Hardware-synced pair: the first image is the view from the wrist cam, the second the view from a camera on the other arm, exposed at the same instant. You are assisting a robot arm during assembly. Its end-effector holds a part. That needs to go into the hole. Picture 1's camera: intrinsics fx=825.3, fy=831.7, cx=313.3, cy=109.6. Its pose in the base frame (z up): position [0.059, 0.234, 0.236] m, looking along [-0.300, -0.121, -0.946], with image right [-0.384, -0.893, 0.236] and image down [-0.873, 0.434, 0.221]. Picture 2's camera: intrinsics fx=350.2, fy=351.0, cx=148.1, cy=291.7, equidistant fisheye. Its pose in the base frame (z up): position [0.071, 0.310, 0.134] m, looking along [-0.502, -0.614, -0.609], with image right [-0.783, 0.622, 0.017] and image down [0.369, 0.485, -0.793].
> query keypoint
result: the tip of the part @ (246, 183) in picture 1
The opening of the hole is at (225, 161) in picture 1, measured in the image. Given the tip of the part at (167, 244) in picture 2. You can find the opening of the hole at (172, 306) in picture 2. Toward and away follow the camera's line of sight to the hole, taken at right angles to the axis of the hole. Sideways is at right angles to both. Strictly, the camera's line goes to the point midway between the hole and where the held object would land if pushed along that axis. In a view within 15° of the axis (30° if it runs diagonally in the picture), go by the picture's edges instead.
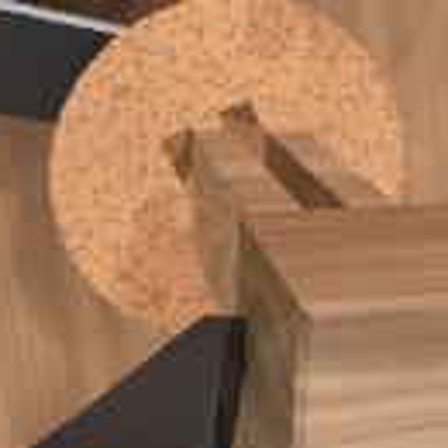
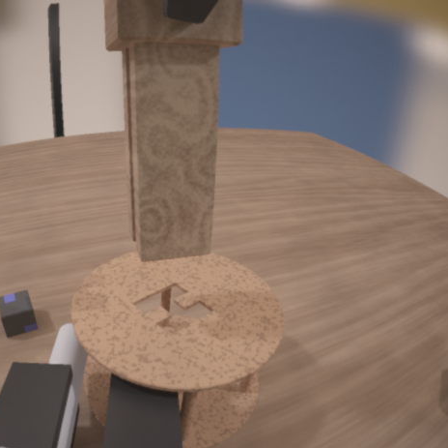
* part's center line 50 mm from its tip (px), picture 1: (318, 277)
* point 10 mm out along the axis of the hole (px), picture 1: (230, 174)
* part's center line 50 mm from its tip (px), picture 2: (167, 94)
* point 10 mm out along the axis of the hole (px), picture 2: (174, 286)
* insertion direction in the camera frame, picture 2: [-0.02, 0.79, 0.61]
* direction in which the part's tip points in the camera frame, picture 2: [0.02, 0.82, 0.57]
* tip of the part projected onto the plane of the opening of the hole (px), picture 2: (164, 307)
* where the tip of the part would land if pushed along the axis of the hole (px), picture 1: (227, 147)
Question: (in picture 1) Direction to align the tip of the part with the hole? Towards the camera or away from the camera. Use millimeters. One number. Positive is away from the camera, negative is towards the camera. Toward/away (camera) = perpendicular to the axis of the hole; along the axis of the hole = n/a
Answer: 2.9
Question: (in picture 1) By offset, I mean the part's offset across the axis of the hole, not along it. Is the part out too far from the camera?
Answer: No
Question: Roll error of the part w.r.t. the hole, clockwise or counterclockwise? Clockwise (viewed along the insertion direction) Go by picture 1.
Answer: clockwise
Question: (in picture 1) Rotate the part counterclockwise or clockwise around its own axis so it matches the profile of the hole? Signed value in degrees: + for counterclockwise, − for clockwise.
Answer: 27
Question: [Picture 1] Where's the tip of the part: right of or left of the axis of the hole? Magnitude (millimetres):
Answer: right, 2.0 mm
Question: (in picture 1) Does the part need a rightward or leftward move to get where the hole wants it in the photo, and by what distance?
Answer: Leftward, 2.0 mm
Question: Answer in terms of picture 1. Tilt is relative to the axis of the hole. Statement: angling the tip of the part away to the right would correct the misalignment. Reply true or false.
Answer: true
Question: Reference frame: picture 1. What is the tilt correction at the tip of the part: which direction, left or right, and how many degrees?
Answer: Right, 4°
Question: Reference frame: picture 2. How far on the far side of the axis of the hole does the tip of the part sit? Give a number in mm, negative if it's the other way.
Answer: -0.6
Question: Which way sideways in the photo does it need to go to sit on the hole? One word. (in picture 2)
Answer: right
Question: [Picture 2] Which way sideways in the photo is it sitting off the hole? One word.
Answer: left
